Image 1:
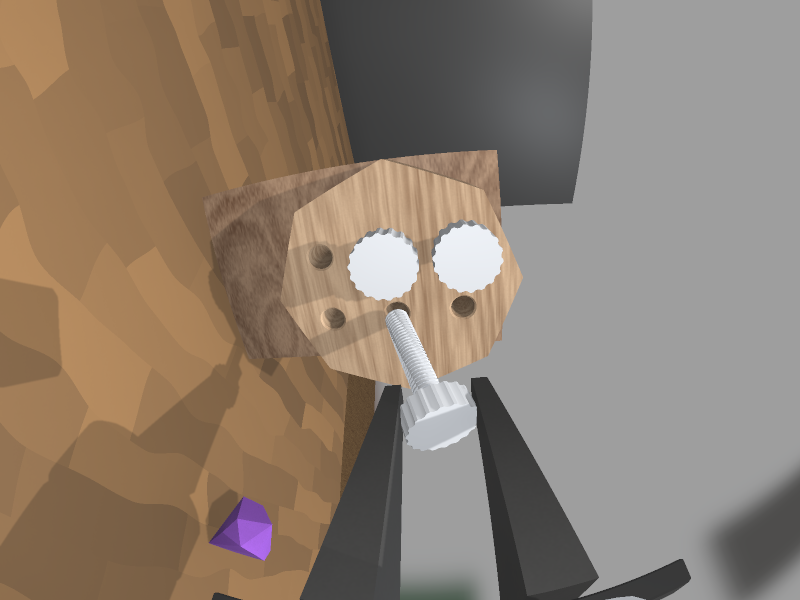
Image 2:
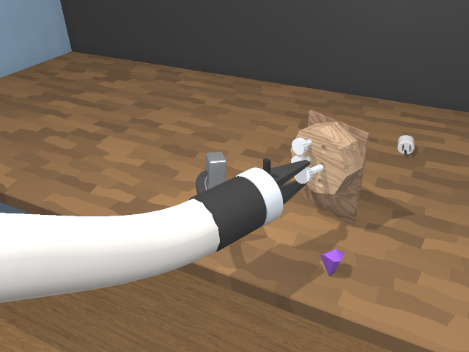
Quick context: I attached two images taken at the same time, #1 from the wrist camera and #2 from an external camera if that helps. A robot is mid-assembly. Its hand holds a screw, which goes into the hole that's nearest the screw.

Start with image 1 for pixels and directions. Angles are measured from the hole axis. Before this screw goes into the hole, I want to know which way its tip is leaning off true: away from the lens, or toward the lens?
Toward the lens
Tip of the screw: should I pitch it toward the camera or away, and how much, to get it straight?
Away, 9°
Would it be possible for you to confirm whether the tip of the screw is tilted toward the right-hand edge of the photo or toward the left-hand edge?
It is tilted toward the left-hand edge.
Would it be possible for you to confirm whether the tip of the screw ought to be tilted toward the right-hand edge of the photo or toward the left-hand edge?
It ought to be tilted toward the right-hand edge.
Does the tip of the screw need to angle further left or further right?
Further right
